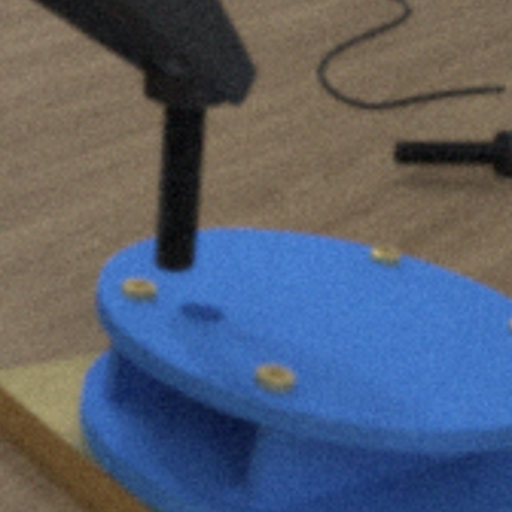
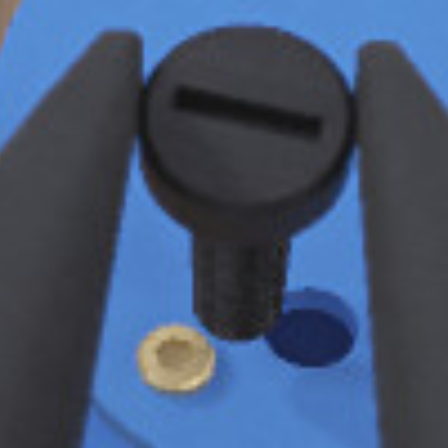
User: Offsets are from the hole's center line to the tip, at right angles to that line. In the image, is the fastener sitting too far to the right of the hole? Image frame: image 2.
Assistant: No

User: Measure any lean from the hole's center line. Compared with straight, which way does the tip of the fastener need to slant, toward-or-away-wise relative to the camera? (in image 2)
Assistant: Toward the camera

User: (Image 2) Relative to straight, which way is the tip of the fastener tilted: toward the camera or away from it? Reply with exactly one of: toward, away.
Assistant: away

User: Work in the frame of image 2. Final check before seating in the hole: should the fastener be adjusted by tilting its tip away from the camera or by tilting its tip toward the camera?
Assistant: It should be adjusted by tilting its tip 8° toward the camera.

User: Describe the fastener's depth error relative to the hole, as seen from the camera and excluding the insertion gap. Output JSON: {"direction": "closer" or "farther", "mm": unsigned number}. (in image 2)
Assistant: {"direction": "closer", "mm": 2.2}
